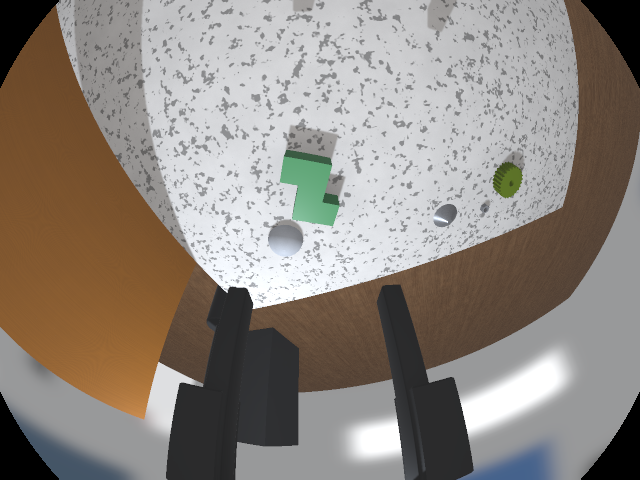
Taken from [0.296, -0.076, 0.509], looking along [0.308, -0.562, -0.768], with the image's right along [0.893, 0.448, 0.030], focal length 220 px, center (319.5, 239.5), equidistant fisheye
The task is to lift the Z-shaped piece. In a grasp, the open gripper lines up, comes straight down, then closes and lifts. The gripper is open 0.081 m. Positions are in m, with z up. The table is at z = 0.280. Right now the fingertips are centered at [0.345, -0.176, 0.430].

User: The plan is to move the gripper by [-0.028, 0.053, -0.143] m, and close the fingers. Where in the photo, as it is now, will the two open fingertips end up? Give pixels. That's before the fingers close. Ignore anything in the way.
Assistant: [271, 139] and [351, 138]

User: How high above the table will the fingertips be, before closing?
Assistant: 0.007 m

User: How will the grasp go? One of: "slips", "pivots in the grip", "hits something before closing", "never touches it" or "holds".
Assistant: never touches it

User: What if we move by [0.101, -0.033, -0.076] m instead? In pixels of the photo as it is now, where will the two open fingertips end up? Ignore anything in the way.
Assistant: [346, 278] and [413, 275]

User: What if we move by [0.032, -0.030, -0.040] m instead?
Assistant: [286, 287] and [377, 285]
